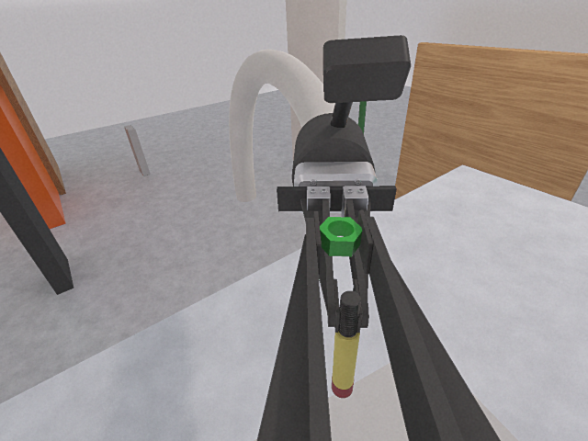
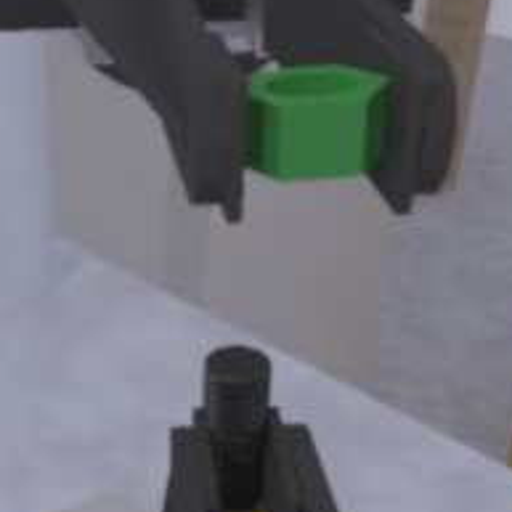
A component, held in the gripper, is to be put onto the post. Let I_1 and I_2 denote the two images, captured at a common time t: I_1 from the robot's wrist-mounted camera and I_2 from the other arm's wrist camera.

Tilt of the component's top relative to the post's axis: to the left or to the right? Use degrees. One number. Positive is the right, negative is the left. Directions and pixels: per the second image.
-3
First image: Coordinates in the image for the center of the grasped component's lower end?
(339, 244)
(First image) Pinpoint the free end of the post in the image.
(350, 297)
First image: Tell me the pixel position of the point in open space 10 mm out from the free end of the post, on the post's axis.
(352, 283)
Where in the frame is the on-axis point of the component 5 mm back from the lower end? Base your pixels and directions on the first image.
(340, 235)
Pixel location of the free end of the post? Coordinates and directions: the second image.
(237, 361)
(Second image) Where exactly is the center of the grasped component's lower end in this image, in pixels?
(307, 158)
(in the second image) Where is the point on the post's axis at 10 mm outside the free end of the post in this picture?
(240, 298)
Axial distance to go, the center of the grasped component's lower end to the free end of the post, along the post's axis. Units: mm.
30 mm
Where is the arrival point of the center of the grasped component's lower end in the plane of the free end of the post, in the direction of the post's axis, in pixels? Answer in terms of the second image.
(288, 372)
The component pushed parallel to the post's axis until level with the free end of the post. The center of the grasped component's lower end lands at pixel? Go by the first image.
(336, 292)
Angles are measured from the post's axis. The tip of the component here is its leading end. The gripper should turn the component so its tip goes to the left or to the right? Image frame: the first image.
So the tip goes to the right.
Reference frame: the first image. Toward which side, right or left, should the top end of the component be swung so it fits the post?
left
